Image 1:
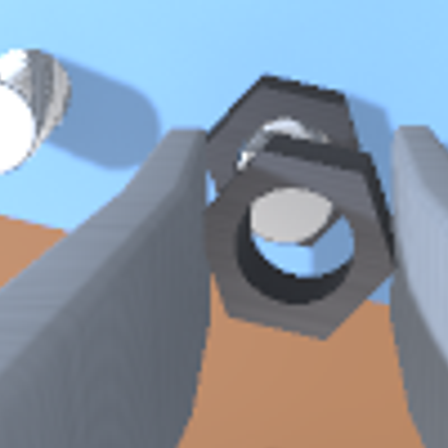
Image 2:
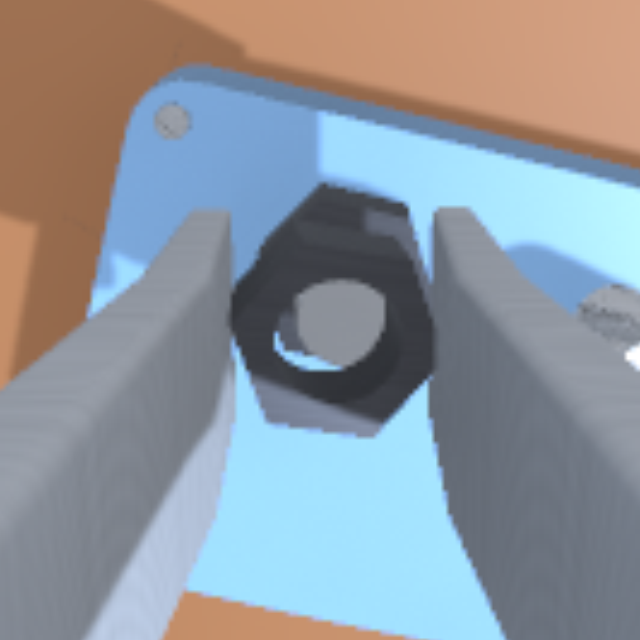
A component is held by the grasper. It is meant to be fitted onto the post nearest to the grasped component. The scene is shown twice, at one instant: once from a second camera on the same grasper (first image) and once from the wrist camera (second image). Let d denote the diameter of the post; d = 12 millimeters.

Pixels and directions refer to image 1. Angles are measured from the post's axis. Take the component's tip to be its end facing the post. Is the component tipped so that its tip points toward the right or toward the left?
Its tip points toward the right.
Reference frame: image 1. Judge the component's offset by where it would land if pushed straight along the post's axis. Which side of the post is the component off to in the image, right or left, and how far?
Right, 2 mm
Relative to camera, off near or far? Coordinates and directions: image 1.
Far
